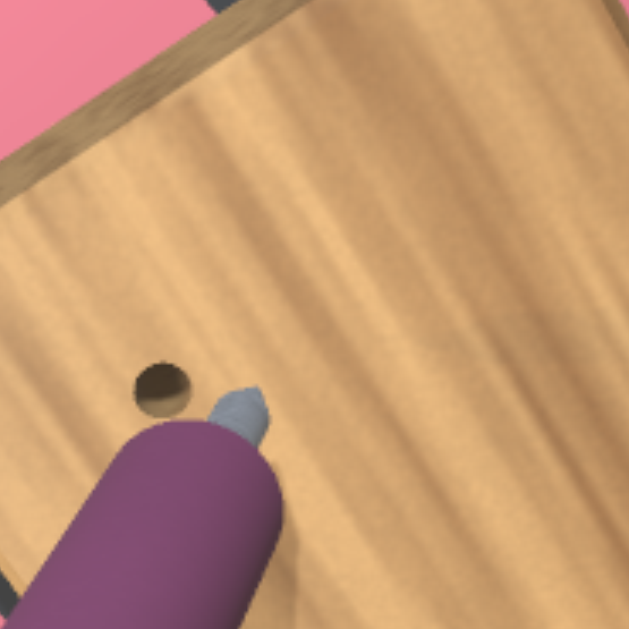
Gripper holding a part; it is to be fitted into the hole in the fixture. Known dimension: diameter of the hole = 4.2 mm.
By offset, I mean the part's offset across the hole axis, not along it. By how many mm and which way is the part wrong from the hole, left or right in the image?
6.3 mm right

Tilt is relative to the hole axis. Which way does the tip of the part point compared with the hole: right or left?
Right

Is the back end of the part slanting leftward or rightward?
It slants leftward.

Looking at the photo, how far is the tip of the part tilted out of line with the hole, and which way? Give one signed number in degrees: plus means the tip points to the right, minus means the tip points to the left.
14.9°

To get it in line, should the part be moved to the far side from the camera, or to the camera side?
To the far side from the camera, 1.5 mm.
